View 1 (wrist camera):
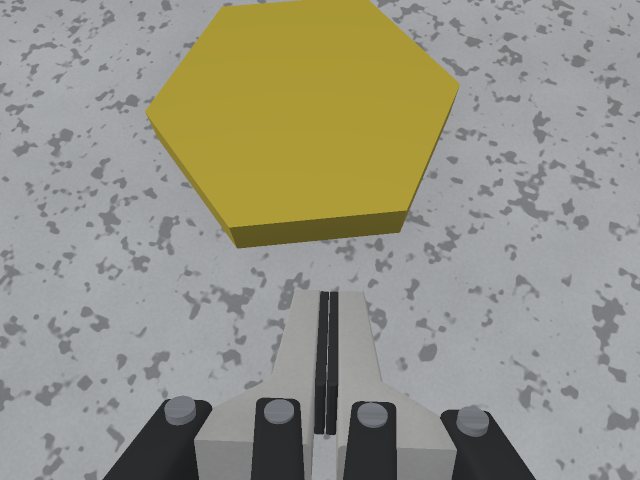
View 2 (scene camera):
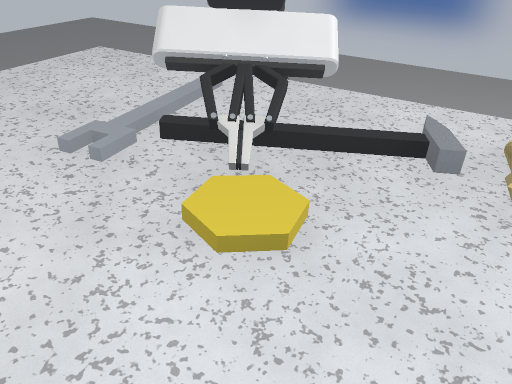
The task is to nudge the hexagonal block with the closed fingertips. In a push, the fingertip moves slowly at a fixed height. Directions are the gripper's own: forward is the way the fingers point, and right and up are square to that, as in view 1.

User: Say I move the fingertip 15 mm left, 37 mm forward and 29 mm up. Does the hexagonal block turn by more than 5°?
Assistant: Yes.
